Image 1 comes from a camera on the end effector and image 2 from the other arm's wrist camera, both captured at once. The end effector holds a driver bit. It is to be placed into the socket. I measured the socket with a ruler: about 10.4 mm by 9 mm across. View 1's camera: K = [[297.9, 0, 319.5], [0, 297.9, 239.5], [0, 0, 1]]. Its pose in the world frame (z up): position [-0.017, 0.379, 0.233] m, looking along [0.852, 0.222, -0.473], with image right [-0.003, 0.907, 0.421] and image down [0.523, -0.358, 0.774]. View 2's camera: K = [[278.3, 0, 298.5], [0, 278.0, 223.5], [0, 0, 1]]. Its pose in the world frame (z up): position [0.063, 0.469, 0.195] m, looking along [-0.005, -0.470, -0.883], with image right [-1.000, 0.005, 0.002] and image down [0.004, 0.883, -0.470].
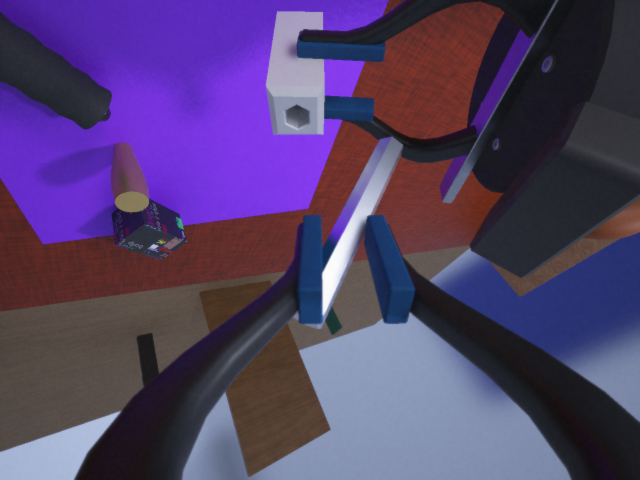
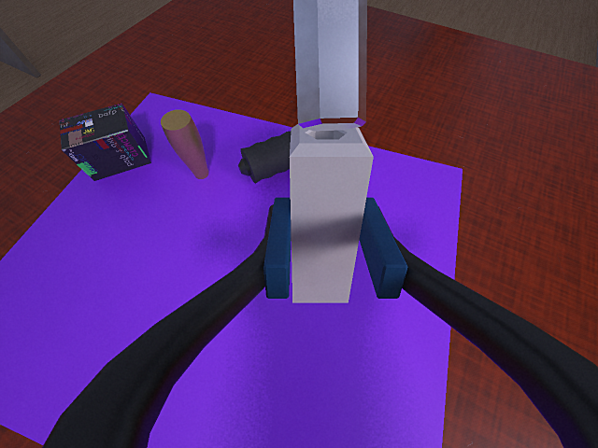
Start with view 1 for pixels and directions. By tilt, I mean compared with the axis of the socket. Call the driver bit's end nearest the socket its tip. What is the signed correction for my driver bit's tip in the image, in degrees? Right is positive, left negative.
-26°
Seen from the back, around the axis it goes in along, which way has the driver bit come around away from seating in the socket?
Counterclockwise
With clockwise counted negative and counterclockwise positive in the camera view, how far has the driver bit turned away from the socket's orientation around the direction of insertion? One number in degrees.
+5°
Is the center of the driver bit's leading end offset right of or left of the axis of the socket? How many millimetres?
Right, 34 mm
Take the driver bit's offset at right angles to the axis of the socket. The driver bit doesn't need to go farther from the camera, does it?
No, it doesn't.
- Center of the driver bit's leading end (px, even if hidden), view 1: (391, 146)
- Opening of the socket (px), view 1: (297, 117)
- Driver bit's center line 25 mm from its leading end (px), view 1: (366, 196)
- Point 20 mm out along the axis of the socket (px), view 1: (295, 154)
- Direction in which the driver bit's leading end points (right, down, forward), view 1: [0.43, -0.79, 0.44]
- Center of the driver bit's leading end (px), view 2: (332, 127)
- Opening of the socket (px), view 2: (326, 132)
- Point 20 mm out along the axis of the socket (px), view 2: (331, 44)
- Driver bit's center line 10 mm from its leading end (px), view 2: (331, 50)
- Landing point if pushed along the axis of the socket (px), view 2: (327, 202)
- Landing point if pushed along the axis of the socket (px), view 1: (386, 123)
